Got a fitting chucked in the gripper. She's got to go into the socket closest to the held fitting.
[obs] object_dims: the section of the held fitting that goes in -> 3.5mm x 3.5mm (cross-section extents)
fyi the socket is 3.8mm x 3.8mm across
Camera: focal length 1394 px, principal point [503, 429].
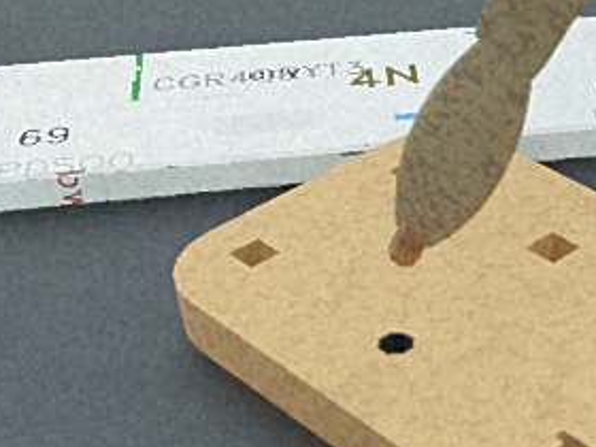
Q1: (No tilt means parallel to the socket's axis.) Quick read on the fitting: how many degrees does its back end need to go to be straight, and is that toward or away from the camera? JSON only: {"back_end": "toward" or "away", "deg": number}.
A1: {"back_end": "away", "deg": 27}

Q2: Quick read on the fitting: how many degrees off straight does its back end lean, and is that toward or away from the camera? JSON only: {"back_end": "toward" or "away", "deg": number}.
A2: {"back_end": "toward", "deg": 27}

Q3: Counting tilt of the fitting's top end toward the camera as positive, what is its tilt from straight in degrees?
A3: 27°

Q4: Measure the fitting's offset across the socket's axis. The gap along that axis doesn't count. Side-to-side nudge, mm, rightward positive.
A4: -1.7 mm

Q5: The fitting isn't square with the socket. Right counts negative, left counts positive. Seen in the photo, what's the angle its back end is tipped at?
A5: -17°

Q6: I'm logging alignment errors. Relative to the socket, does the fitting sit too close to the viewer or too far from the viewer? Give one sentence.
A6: It sits too far from the viewer.
